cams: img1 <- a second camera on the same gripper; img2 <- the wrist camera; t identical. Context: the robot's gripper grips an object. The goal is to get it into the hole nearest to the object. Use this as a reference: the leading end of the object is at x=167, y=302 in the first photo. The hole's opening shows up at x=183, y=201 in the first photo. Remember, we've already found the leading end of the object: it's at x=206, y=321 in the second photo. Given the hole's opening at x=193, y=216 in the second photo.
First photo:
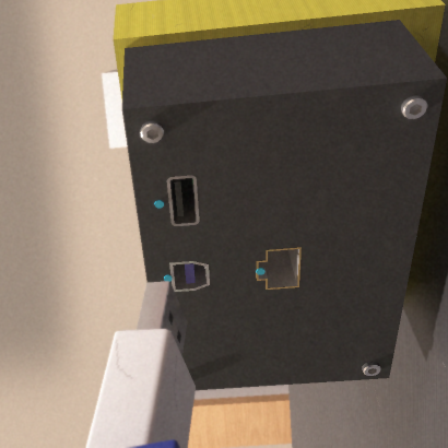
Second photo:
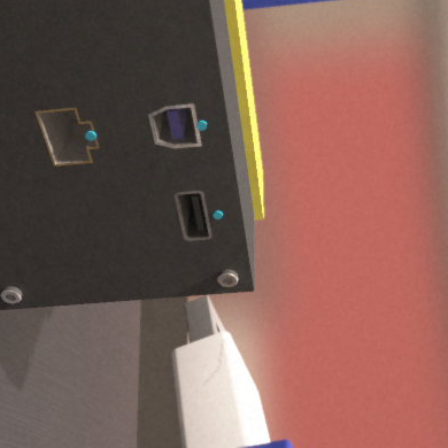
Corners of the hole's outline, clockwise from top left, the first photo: x=169, y=179, x=193, y=177, x=196, y=222, x=174, y=224
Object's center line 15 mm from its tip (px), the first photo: x=154, y=374
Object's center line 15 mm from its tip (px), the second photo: x=218, y=385
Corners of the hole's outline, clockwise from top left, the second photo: x=177, y=194, x=200, y=192, x=209, y=237, x=186, y=238
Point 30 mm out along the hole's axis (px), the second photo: x=182, y=325
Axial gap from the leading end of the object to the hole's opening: 29.3 mm
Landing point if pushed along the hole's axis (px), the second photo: x=214, y=215
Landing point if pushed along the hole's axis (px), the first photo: x=163, y=202
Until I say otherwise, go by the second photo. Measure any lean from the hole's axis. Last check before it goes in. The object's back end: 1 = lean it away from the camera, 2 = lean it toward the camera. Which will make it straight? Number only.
1
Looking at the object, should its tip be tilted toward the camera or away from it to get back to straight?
toward
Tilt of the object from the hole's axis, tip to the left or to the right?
Left
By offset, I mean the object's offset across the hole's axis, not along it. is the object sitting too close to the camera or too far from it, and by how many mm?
too close to the camera, 0.8 mm
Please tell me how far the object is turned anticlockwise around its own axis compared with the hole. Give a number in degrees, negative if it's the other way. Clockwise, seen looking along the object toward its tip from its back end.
11
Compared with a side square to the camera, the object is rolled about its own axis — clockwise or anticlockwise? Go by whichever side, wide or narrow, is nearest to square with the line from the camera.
Anticlockwise
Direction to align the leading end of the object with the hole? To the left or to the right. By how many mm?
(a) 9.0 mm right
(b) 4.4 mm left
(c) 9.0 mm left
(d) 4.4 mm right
b
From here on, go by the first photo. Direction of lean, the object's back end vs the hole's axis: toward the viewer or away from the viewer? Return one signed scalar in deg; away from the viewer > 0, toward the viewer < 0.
4
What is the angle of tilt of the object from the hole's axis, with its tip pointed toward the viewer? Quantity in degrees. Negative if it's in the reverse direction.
4
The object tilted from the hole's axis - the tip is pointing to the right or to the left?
Right
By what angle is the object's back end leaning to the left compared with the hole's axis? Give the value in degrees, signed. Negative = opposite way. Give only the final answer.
11
